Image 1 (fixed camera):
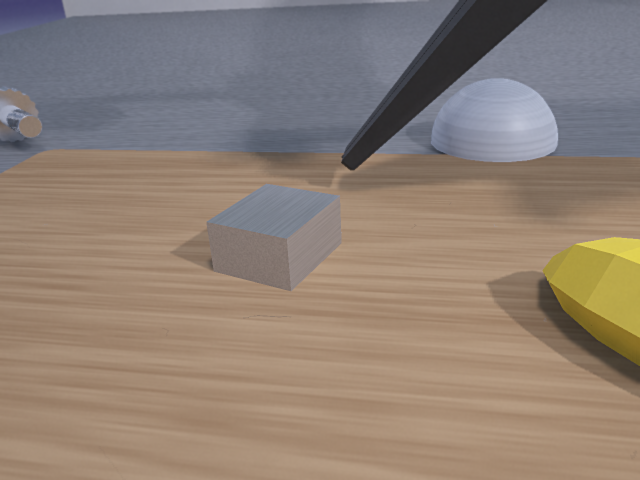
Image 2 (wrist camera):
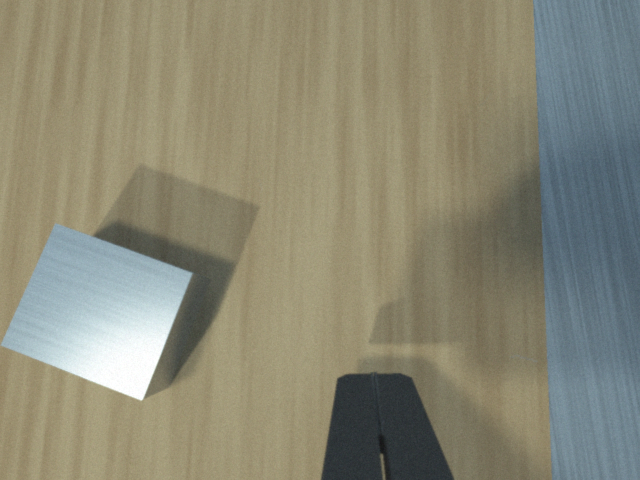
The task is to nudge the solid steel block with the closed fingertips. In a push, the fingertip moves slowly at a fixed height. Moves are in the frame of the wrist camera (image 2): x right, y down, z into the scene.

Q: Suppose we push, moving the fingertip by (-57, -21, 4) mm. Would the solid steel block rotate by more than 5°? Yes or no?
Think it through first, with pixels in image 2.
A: The push goes from (373, 381) to (123, 287).
In image 2, it goes mostly left.
The center of mass is at (114, 309). Projected to the push's height, it's at (109, 309).
The push's line passes above the center of mass.
Pushing left, above the center of mass, turns it counterclockwise.
Answer: Yes
